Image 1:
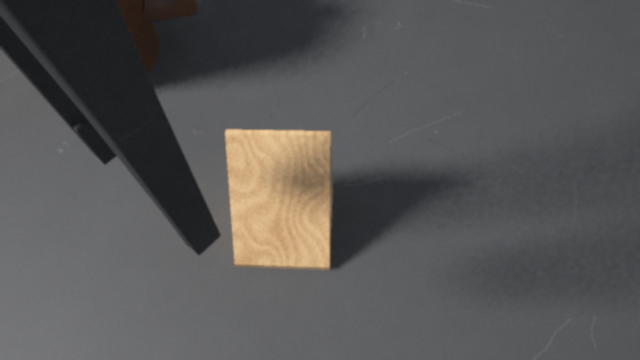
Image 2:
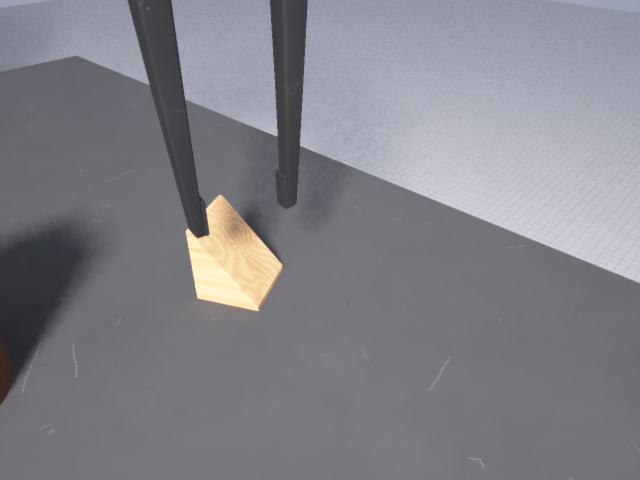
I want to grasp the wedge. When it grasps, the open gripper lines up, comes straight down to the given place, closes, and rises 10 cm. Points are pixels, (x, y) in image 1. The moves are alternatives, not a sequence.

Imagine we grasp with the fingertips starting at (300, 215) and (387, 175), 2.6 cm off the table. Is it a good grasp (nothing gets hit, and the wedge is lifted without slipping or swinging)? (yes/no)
no

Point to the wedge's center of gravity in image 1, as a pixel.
(283, 199)

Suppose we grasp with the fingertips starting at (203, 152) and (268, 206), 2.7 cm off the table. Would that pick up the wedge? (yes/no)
no
